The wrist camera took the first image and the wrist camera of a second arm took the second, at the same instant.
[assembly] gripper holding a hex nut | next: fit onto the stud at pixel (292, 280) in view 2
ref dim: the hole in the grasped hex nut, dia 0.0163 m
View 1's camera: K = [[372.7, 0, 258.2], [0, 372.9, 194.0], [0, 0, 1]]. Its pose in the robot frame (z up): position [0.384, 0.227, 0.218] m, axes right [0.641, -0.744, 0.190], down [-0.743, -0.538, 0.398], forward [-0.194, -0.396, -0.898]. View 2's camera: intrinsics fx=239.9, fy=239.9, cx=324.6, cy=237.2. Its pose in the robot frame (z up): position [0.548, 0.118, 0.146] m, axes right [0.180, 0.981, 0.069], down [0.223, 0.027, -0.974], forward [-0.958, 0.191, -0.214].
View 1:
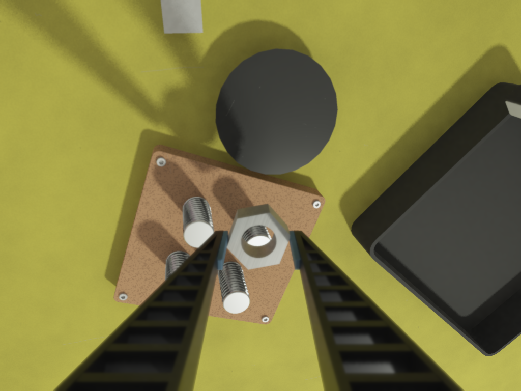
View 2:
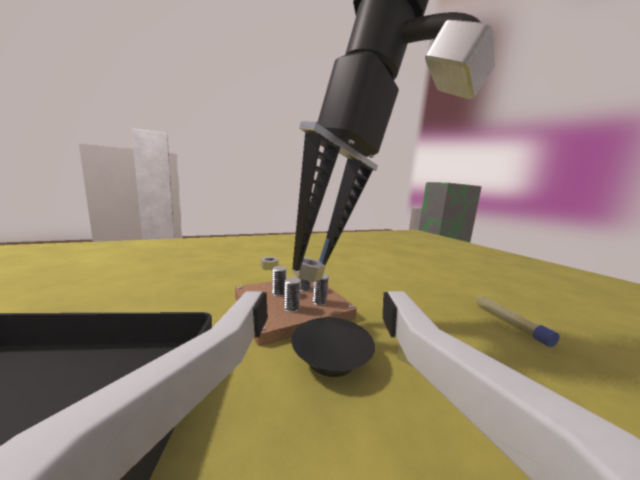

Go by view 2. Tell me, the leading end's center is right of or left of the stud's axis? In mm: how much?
Right, 13.2 mm
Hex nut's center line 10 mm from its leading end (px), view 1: [258, 238]
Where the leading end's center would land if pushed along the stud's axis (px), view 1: [254, 222]
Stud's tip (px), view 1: [259, 248]
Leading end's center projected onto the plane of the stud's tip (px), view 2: [306, 284]
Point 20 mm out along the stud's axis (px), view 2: [293, 260]
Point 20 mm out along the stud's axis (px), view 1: [267, 270]
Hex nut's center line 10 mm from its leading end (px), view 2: [309, 265]
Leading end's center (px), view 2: [306, 275]
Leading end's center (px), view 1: [257, 230]
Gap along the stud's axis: 8.9 mm
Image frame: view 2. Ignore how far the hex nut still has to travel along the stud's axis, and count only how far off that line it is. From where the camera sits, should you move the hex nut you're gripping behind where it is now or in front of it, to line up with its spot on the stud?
Behind
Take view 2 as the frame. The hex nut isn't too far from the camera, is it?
No, it isn't.
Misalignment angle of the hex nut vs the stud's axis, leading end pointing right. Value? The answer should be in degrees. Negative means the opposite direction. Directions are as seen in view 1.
6
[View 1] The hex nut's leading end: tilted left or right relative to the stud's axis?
Right
